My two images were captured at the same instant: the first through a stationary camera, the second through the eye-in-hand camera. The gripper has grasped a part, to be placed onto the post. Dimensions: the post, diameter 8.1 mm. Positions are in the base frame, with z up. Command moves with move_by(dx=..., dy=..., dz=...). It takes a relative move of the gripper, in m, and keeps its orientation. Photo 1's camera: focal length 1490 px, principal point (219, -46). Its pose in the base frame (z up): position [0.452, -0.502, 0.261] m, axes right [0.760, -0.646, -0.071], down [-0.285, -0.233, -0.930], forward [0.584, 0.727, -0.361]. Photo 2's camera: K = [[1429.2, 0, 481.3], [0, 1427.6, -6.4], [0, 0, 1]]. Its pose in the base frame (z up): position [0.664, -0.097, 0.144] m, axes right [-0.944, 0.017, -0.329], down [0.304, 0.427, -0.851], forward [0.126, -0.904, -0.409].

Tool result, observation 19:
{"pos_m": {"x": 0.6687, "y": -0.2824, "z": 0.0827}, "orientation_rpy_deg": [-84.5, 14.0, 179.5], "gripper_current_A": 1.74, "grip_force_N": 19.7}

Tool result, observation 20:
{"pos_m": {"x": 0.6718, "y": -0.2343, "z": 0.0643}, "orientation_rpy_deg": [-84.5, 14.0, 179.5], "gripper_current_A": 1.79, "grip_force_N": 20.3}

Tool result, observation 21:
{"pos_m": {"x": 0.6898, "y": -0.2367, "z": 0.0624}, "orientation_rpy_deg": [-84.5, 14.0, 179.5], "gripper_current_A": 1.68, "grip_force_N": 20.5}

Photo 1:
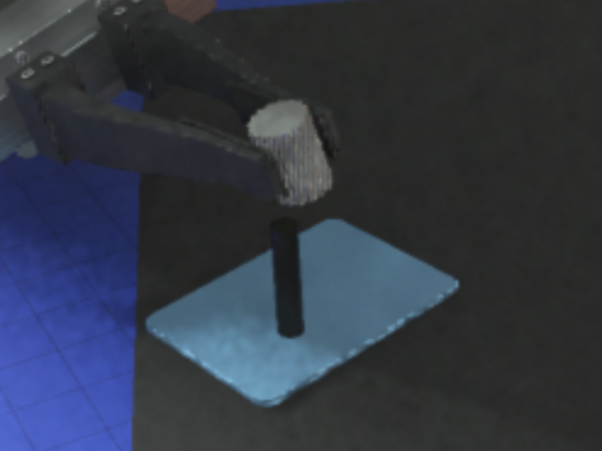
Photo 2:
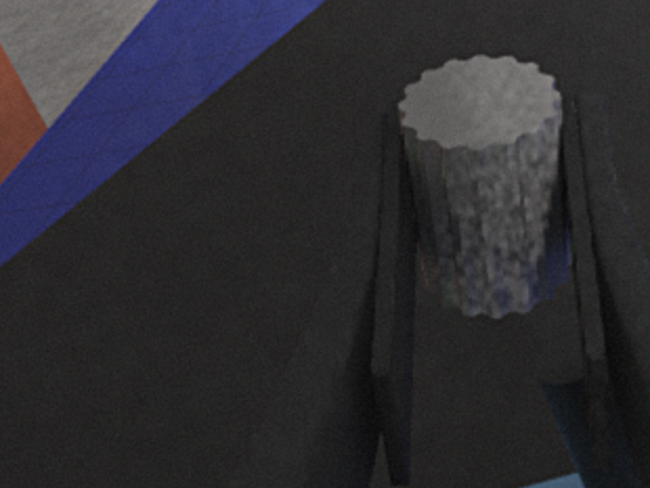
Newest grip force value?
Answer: 20.5 N
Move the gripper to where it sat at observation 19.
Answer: move_by(dx=-0.0211, dy=-0.0457, dz=0.0203)
